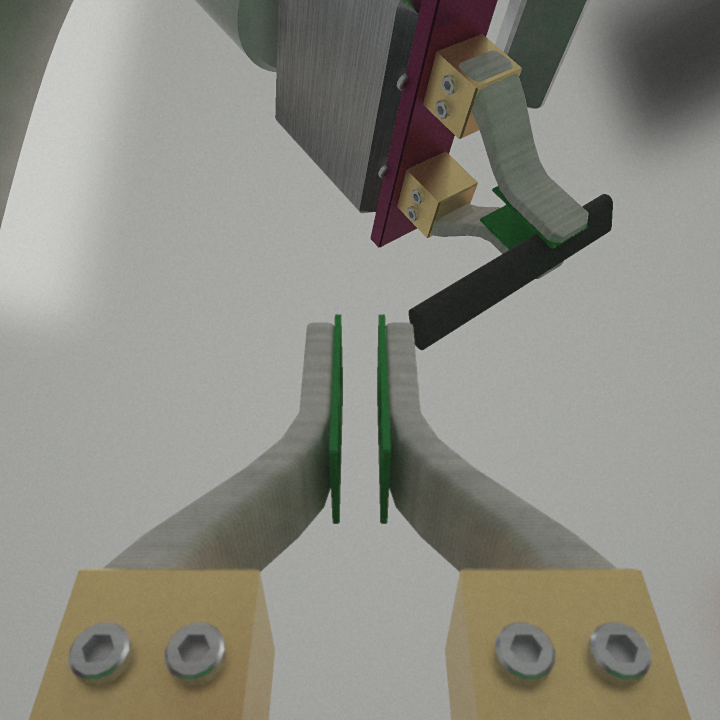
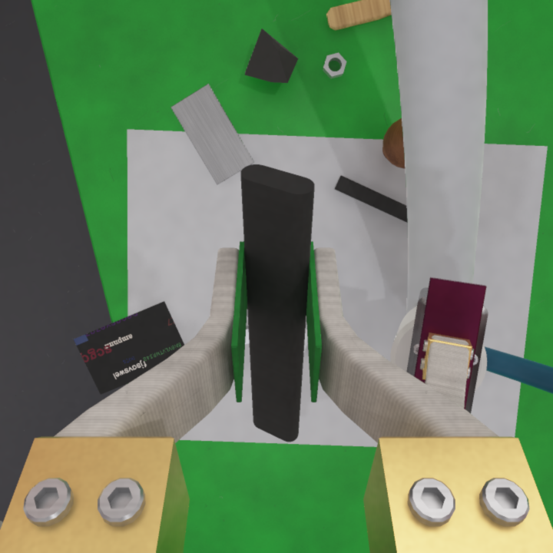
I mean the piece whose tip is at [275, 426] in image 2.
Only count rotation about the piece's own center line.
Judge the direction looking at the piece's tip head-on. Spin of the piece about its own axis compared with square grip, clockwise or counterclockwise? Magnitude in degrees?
28° counterclockwise
